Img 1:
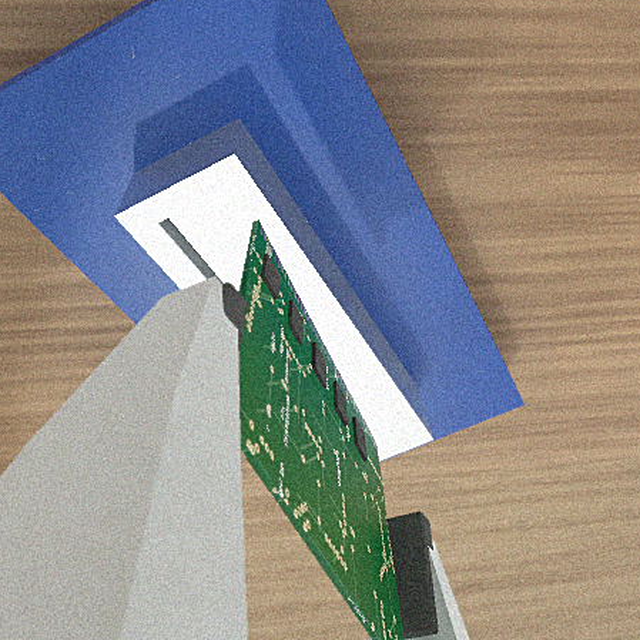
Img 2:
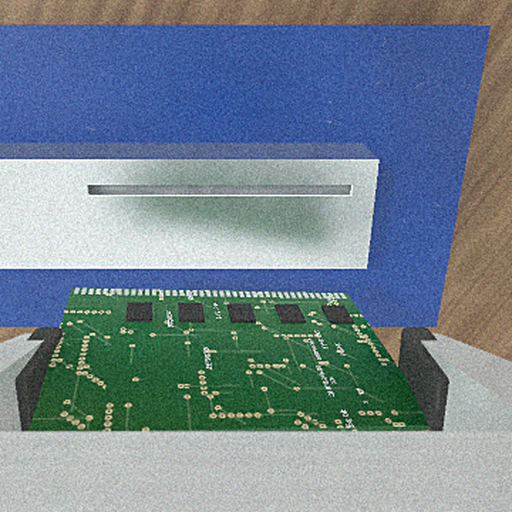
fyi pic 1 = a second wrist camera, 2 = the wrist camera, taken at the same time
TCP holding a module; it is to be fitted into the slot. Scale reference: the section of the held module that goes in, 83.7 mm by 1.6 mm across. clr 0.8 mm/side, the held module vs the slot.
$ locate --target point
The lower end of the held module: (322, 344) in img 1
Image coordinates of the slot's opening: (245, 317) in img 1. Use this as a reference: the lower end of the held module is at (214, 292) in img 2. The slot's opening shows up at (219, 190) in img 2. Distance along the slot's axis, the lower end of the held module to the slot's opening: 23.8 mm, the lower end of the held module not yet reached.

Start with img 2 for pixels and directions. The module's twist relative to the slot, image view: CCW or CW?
CW
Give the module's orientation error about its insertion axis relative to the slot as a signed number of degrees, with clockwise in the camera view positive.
5°
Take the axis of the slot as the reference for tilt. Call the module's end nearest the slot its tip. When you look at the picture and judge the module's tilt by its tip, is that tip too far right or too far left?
The tip is too far left.
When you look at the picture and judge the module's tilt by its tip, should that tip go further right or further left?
The tip should go further right.
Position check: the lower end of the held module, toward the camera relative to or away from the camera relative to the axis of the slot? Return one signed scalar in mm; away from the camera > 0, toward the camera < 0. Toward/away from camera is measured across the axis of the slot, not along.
24.9
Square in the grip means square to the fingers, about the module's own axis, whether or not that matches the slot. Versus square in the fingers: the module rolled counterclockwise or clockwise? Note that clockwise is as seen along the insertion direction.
clockwise
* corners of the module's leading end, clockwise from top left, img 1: (256, 227), (262, 225), (374, 438), (369, 439)
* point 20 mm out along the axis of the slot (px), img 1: (242, 365)
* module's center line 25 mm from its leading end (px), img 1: (324, 414)
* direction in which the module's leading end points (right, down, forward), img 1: [-0.05, -0.42, 0.90]
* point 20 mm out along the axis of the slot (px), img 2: (218, 210)
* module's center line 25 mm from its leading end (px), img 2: (224, 337)
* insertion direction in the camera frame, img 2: [0.00, -0.41, 0.91]
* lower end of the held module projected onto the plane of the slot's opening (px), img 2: (216, 260)
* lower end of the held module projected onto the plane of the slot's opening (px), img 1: (315, 287)
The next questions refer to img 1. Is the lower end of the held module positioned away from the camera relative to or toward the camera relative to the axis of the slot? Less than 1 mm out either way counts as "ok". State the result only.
toward
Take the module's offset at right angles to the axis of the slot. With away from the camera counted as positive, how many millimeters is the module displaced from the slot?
-11.0 mm
